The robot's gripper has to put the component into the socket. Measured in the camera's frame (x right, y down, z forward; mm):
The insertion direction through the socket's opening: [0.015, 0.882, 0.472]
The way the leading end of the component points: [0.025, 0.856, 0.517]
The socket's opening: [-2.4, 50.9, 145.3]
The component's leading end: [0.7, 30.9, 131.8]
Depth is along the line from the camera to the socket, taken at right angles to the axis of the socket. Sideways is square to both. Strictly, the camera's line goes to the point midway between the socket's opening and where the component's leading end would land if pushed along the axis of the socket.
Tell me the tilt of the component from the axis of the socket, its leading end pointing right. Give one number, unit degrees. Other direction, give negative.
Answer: 1
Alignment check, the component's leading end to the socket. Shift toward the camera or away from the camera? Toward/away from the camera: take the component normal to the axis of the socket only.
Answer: Away
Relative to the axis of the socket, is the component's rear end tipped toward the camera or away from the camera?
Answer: Toward
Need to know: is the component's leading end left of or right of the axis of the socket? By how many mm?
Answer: Right, 3.4 mm
